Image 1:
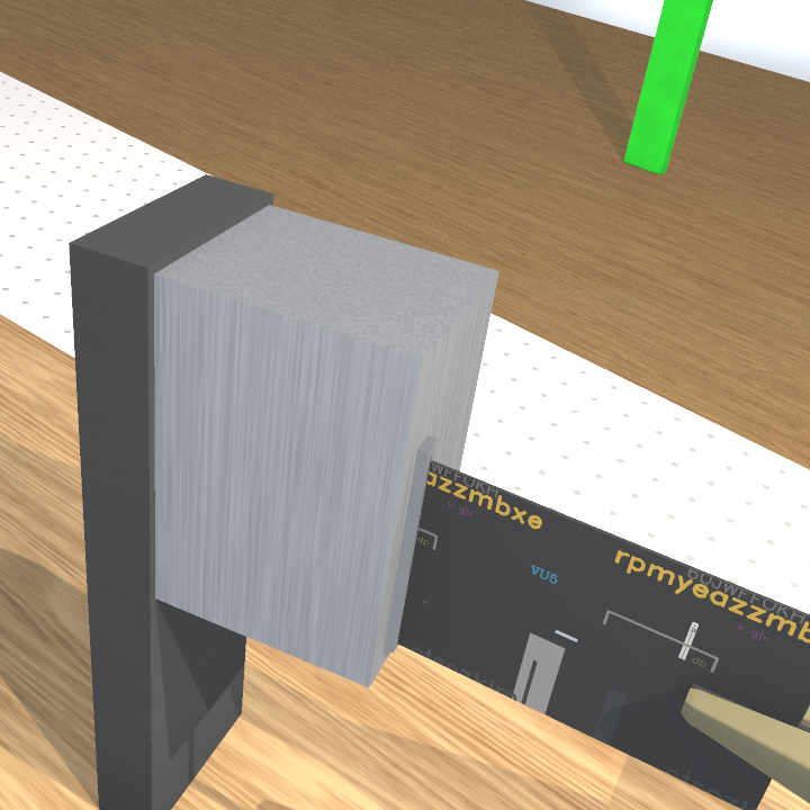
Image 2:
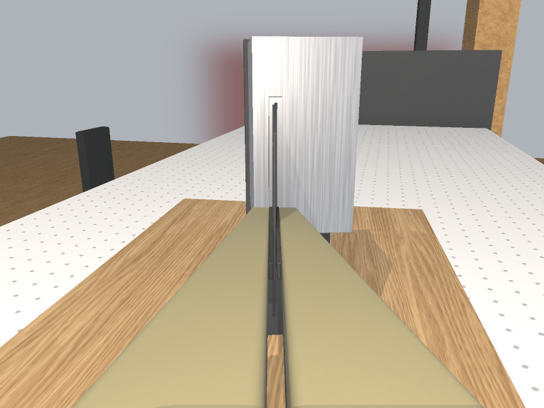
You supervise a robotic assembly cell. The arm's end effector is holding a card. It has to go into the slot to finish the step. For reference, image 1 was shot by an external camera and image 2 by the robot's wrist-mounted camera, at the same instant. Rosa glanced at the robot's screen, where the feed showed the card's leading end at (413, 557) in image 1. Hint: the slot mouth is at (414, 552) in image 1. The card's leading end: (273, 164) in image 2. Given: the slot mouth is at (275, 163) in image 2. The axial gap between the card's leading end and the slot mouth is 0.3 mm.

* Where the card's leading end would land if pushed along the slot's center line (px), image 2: (273, 164)

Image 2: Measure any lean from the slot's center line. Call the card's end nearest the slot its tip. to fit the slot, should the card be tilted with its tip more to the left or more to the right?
left

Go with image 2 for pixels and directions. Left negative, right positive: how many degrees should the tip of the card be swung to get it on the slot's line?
-5°
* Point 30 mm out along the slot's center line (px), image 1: (540, 599)
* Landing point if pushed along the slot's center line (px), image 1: (412, 557)
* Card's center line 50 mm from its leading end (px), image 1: (624, 651)
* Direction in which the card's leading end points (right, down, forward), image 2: [0.00, -0.30, 0.95]
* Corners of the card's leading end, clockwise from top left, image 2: (272, 107), (274, 107), (274, 217), (272, 217)

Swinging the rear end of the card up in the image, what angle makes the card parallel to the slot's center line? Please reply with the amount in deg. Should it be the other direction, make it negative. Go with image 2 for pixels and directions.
0

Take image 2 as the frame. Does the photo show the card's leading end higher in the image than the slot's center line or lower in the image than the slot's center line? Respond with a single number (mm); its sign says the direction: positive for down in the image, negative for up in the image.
+1
